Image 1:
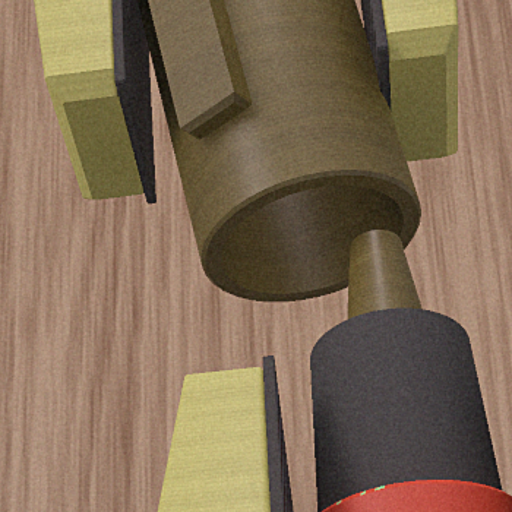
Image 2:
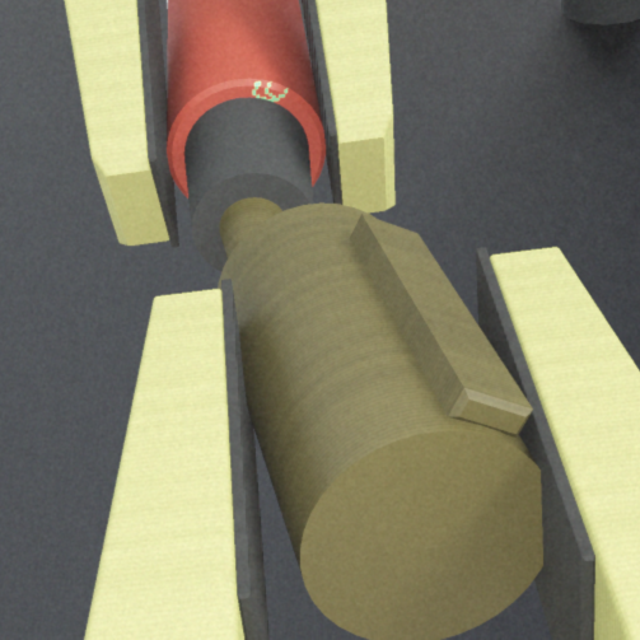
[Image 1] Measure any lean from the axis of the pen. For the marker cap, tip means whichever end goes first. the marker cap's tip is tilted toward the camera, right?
no
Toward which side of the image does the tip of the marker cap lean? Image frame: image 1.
Right
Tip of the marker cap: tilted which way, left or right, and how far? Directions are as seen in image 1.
8° to the right
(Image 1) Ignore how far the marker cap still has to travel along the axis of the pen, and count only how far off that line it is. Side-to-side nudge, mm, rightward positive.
5.2 mm
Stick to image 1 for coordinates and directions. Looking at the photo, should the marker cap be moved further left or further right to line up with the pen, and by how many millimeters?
Further right, 5.2 mm
